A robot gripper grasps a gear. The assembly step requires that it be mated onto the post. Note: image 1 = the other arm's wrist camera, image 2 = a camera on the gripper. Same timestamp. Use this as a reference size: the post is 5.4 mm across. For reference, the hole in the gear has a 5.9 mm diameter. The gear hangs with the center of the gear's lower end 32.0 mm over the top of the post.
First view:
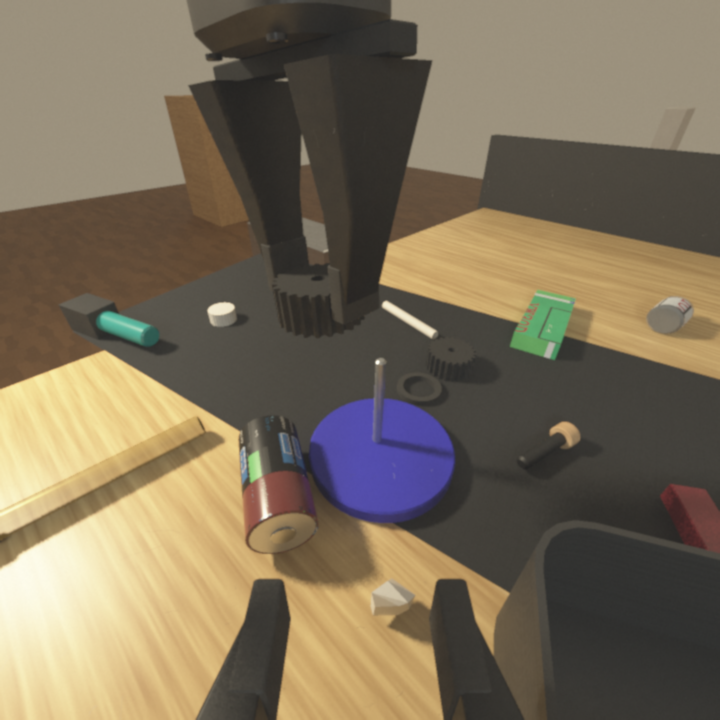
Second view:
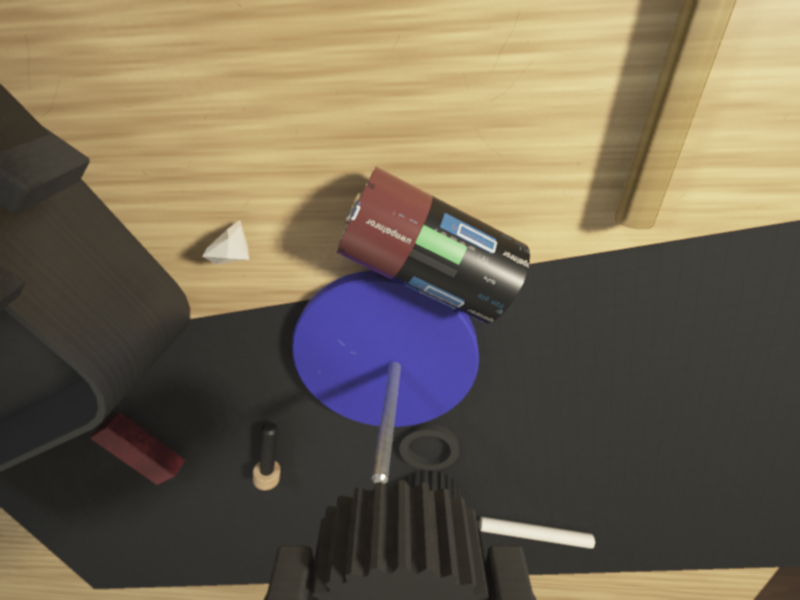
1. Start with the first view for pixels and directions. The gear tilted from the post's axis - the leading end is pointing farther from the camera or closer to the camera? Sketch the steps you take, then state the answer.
Leading end at x=322, y=316
10 mm back along its center line: x=319, y=294
If it were straight, that would be at x=321, y=295
The difference has a component of 0.6 px farther from the camera
At about 1.13 px/mm, that's 0.6 / 1.13 = 0.5 mm
Its rear end leans asin(0.5 / 10) = 3° that way, so its leading end points closer to the camera
So: closer
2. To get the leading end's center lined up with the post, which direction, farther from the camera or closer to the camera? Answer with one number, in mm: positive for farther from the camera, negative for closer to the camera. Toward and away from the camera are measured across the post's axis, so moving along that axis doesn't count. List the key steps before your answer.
The first view: leading end at x=322, y=316, post at x=381, y=359
The second view: leading end at x=399, y=530, post at x=379, y=481
Let g be the gap along the axis, d the offset away from the first view's camera, and s the offset to the right in the first view
s ≈ -26.8 mm
In the first view it looks 17.0 mm out along the axis: 0.8 g + 0.59 d + 0.05 s = 17.0
In the second view it looks 6.1 mm across the axis (right is positive): 0.8 d - 0.6 s = 6.1
Solving: g = 32.1 mm, d = -12.5 mm
So: 12.5
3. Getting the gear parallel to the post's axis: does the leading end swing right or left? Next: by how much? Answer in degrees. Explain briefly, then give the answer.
Leading end at x=322, y=316
10 mm back along its center line: x=319, y=294
If it were straight, that would be at x=321, y=295
The difference has a component of 1.3 px left
At about 2.47 px/mm, that's 1.3 / 2.47 = 0.5 mm
Its rear end leans asin(0.5 / 10) = 3° that way, so its leading end points right
So: 3° left
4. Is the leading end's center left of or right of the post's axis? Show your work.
Leading end at x=322, y=316, post at x=381, y=359
Gap along the axis ≈ 32.0 mm
Pushed straight on, it lands at x=325, y=375
Its miss has a component of 55.2 px left
Scale that way ≈ 2.06 px/mm
Offset = 55.2 / 2.06 = 26.8 mm
So: left
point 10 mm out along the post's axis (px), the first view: x=381, y=343
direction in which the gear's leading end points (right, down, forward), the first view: [0.05, 0.83, 0.55]
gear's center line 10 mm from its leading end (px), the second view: x=399, y=577
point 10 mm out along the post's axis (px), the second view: x=375, y=510
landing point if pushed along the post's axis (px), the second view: x=408, y=423
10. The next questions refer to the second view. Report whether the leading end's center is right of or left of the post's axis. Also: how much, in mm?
7.0 mm right
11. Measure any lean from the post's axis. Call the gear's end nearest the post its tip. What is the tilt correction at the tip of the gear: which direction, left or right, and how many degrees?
Right, 4°
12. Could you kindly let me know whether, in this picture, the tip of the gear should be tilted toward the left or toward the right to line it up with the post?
The tip should be tilted toward the right.
